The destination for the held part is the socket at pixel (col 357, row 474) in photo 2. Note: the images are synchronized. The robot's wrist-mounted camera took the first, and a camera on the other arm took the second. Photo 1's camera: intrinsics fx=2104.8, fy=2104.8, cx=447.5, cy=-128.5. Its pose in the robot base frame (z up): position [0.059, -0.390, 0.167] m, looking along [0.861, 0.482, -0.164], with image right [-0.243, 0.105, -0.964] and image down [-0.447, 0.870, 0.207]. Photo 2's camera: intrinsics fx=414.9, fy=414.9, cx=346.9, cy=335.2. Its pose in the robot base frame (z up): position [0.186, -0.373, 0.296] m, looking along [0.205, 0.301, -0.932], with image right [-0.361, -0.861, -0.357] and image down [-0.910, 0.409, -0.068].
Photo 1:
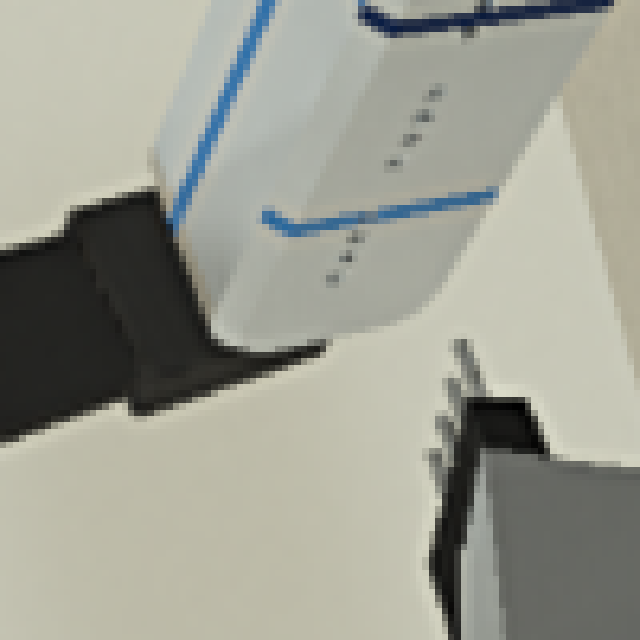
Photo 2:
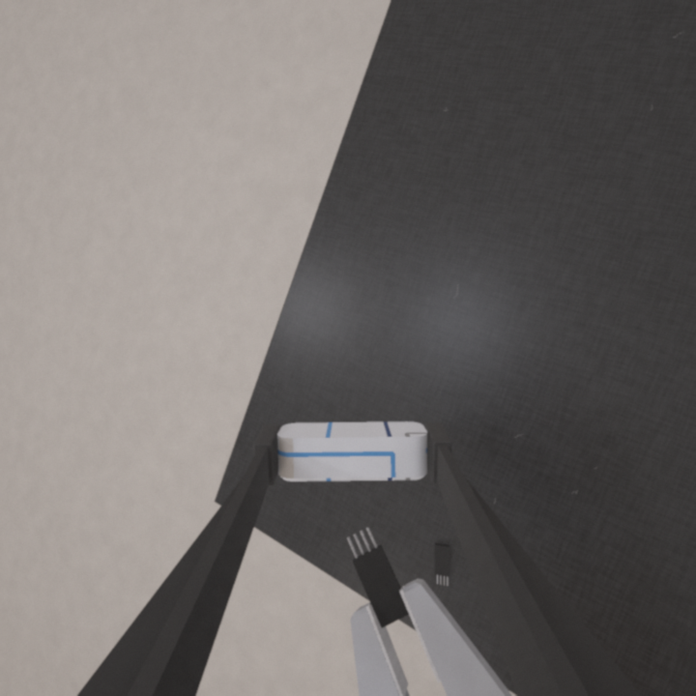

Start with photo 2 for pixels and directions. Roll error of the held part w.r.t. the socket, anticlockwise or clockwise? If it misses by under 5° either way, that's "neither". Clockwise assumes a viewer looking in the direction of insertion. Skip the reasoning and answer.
neither
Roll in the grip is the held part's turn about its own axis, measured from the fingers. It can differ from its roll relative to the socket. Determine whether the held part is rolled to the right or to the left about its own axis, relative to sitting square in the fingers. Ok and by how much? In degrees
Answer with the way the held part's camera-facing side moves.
right, 4°
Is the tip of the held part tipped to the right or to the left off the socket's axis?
left
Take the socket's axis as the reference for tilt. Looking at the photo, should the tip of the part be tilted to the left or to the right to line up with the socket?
To the right.
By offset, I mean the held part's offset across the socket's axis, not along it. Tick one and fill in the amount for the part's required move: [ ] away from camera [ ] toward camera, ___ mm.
Away from camera, 6.2 mm
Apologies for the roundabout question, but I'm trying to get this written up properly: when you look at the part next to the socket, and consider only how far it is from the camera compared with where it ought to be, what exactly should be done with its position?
Move it farther from the camera
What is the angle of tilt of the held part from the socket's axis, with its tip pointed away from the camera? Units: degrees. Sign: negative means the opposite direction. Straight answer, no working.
19
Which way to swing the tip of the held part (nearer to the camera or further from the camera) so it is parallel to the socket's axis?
nearer
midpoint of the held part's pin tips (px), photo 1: (446, 401)
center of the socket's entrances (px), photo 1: (417, 129)
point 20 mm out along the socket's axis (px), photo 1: (545, 399)
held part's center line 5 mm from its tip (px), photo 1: (466, 454)
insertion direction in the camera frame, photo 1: [-0.39, -0.74, 0.55]
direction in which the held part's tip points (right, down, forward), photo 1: [-0.22, -0.37, 0.90]
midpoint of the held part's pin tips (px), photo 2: (357, 532)
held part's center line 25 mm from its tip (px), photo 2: (390, 604)
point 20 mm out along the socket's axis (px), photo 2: (357, 526)
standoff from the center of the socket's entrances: 18.7 mm
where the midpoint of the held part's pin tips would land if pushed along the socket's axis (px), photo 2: (357, 480)
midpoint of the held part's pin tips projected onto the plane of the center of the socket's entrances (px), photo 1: (333, 143)
